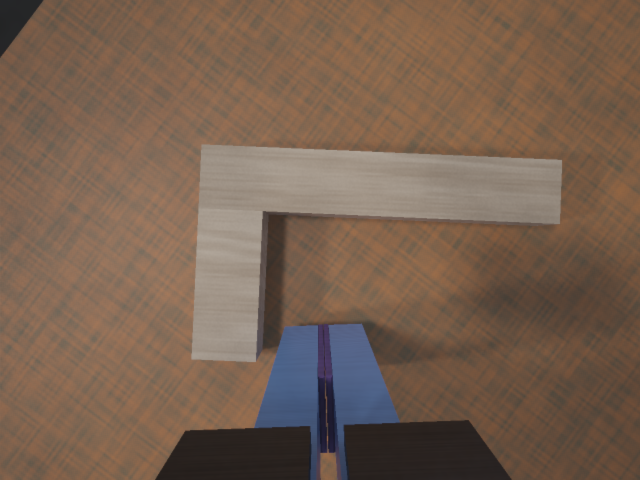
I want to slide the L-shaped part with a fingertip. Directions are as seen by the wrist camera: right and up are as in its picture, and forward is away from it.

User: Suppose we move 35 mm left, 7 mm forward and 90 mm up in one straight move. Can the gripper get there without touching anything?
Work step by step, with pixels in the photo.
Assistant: Path of the gripper's tip: (324, 351) to (239, 128)
Height above the table: 7 mm to 1 mm
After 25 mm, a finger hits the L-shaped part at (262, 265).
Answer: No.
